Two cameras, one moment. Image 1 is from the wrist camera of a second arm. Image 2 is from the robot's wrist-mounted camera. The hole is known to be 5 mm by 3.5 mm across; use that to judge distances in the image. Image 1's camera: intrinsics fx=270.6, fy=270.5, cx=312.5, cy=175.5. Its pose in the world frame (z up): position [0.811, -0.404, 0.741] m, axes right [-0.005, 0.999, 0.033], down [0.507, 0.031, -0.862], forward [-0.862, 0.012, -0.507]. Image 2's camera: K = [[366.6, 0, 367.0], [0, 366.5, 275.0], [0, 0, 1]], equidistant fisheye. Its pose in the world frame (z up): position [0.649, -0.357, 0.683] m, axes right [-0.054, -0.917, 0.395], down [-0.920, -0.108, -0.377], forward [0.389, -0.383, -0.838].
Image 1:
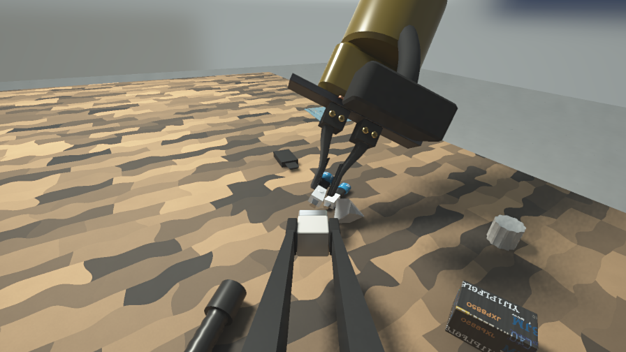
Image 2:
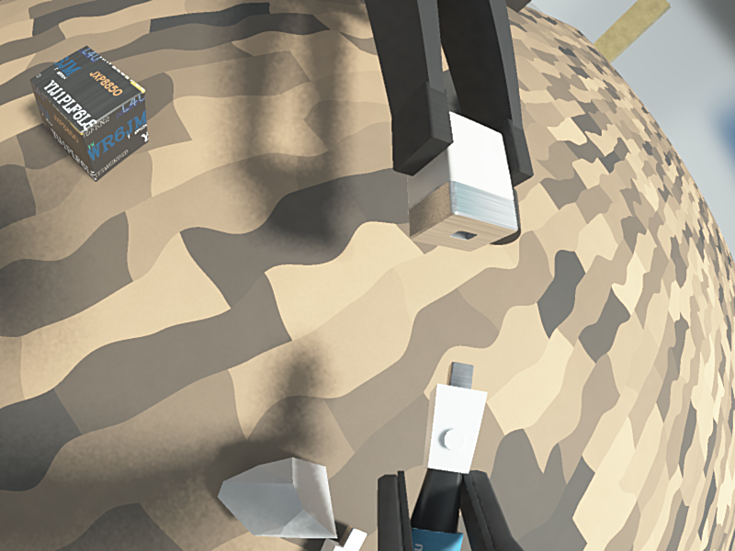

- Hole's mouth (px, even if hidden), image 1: (312, 221)
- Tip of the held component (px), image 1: (312, 205)
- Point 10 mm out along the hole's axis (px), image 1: (312, 213)
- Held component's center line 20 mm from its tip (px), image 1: (320, 190)
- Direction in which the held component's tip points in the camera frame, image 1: [-0.31, 0.50, -0.81]
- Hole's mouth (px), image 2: (463, 235)
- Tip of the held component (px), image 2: (461, 365)
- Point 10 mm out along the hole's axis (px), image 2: (467, 283)
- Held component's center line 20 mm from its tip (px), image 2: (445, 468)
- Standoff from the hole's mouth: 0.026 m
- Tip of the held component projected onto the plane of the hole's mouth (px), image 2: (455, 240)
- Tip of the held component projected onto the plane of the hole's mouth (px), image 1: (312, 225)
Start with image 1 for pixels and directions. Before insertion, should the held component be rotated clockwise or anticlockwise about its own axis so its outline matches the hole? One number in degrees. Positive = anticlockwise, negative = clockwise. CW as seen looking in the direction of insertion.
-26
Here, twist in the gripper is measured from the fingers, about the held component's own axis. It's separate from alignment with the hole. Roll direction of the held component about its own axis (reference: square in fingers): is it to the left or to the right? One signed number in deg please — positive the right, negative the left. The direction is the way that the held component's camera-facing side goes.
-2
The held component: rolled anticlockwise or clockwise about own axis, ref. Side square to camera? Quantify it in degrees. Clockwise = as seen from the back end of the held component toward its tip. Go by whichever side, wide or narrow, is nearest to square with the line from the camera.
Hard to tell from this view: somewhere between 6° clockwise and 30° anticlockwise. I'd look again from closer, or from another side.
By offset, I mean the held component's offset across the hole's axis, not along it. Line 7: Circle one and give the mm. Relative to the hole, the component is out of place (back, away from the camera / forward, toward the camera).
Back, away from the camera, 3 mm
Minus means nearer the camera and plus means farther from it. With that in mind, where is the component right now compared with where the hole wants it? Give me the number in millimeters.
+3 mm
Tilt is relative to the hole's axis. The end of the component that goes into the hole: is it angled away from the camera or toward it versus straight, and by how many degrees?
Away from the camera, 10°
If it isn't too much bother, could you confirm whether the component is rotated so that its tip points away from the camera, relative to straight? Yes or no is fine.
Yes
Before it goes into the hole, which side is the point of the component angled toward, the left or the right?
It's angled toward the left.
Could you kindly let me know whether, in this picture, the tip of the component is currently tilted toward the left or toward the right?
The tip is tilted toward the left.
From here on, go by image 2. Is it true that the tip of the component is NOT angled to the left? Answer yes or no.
yes
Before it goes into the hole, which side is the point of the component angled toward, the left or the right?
It's angled toward the right.
